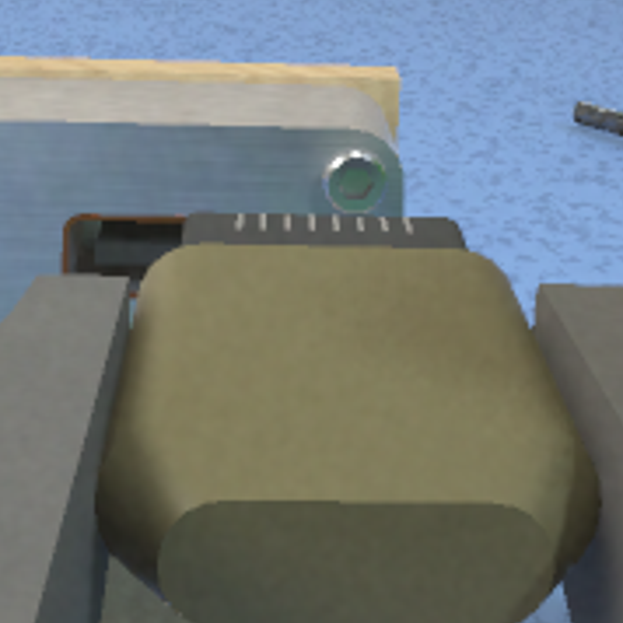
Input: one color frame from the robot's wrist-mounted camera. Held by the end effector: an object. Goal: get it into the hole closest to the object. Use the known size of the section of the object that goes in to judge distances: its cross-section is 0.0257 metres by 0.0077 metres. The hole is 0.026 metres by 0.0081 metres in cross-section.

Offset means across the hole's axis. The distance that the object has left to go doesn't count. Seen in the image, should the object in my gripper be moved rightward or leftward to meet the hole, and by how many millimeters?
Leftward, 13.2 mm
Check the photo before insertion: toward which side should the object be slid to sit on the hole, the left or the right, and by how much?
The left, 13.2 mm
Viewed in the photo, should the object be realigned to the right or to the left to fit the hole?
Left
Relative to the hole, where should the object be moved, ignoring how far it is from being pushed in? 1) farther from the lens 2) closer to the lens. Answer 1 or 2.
1
